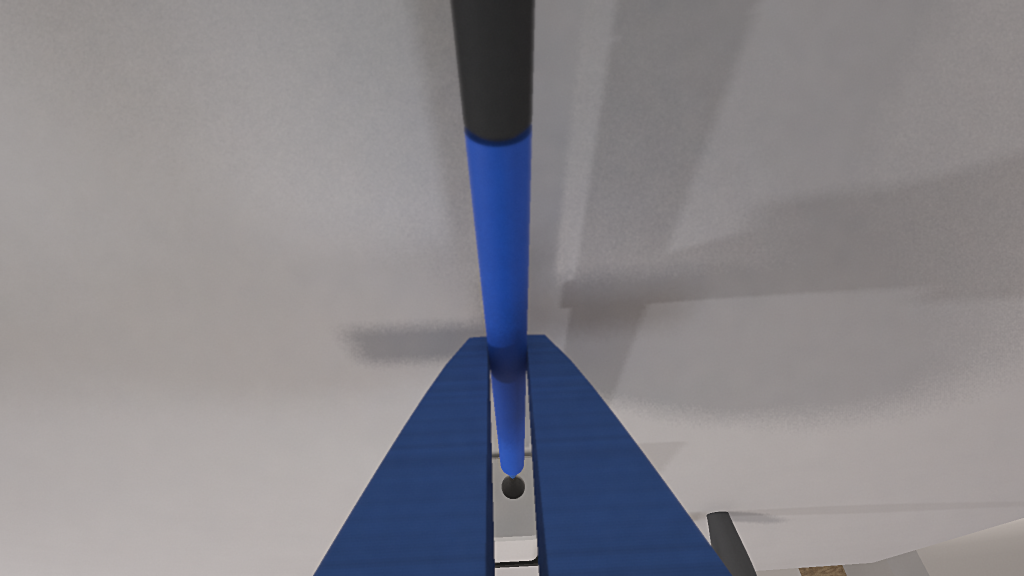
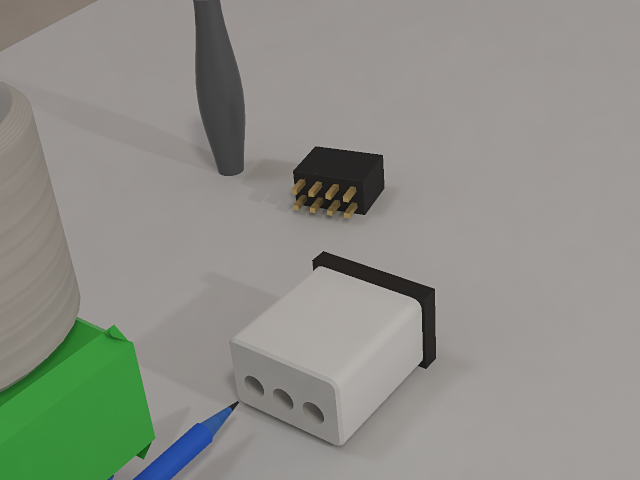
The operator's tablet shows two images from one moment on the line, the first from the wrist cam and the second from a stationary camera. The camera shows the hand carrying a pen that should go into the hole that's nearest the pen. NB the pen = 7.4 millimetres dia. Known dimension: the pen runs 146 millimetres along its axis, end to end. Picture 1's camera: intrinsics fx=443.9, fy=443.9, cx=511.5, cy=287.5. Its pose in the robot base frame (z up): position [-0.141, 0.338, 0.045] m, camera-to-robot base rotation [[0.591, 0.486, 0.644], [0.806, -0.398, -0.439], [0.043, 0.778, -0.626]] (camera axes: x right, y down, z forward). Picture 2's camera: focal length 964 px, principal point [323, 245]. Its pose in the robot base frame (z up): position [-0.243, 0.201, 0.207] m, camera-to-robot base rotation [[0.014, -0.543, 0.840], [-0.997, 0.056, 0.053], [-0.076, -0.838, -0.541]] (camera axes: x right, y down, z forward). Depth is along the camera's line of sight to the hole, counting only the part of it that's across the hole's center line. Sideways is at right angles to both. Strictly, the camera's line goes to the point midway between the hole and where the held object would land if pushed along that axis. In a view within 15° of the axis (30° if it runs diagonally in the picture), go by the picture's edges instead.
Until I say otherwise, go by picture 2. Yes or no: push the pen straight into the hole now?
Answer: Yes. It's lined up and straight, so guide it straight in.
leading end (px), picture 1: [512, 478]
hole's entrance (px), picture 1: [513, 486]
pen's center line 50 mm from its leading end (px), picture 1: [510, 420]
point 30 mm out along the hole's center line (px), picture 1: [511, 458]
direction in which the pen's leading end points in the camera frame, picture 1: [0.01, 0.63, 0.78]
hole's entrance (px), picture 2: [254, 386]
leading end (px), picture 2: [238, 402]
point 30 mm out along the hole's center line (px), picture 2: [191, 442]
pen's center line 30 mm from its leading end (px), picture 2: [172, 460]
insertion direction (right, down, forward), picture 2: [0.59, -0.48, 0.65]
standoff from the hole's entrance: 8 mm
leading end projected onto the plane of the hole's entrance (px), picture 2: [254, 387]
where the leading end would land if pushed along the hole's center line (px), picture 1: [513, 485]
